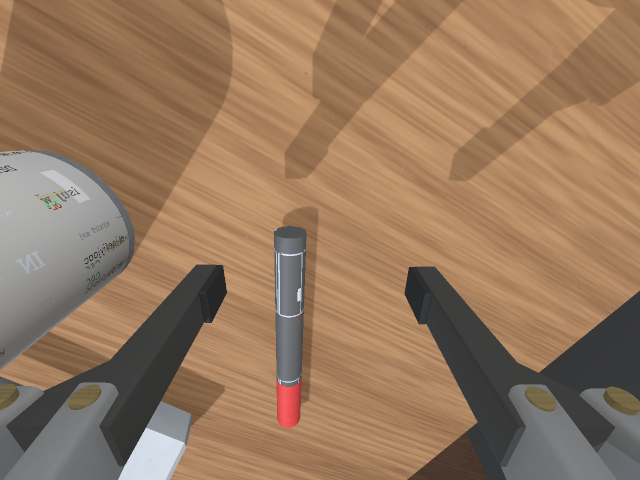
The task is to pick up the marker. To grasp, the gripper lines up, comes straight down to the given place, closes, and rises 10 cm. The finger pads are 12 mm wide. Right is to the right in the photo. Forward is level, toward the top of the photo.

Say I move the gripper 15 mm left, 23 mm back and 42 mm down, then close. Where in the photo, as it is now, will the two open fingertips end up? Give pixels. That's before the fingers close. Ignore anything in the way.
(227, 273) and (349, 274)

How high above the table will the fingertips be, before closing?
6 mm

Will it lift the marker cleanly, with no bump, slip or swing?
Yes.

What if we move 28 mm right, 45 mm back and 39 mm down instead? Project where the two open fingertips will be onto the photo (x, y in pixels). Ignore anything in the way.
(308, 309) and (425, 310)

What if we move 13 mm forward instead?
(220, 247) and (410, 249)

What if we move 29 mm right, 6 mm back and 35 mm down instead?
(308, 249) and (442, 251)

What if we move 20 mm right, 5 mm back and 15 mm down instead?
(286, 269) and (441, 271)

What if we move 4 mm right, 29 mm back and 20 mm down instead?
(255, 308) and (395, 309)
